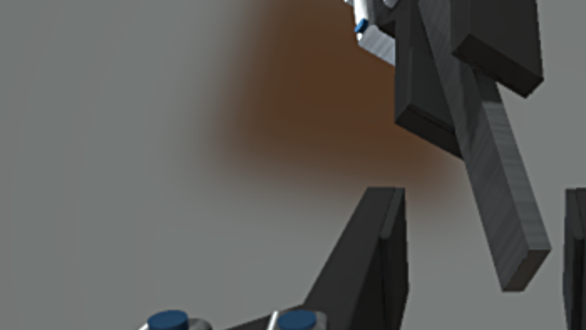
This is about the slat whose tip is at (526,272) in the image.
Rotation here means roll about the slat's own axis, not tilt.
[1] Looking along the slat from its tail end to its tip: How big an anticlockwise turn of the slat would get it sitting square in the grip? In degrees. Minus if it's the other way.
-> +18
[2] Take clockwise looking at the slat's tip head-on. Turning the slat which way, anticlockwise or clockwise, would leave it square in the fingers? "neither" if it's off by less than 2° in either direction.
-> clockwise
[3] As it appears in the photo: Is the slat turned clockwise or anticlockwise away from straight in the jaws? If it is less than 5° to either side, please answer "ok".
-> anticlockwise
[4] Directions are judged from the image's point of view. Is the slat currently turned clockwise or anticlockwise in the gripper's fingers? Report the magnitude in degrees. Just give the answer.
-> anticlockwise, 18°
